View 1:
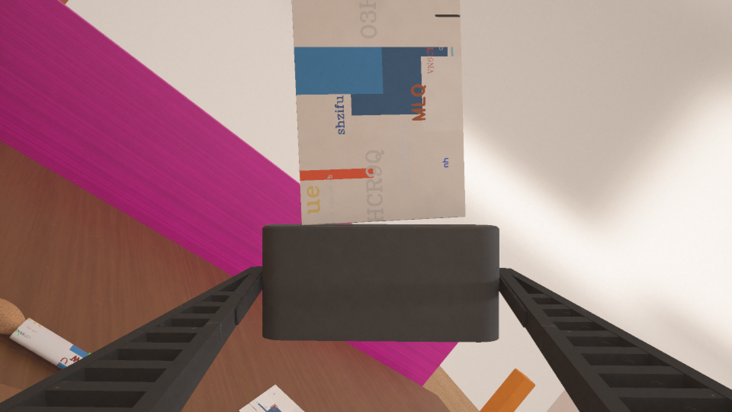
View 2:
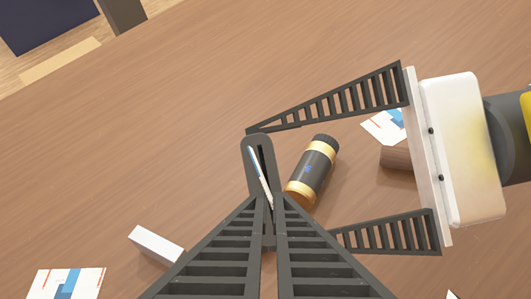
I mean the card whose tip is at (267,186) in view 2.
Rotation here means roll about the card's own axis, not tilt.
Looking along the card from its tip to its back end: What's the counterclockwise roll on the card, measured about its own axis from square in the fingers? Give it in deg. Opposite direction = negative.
-23
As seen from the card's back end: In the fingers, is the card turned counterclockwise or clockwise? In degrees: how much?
counterclockwise, 23 deg
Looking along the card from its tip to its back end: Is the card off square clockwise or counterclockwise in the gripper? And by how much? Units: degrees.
clockwise, 23 deg
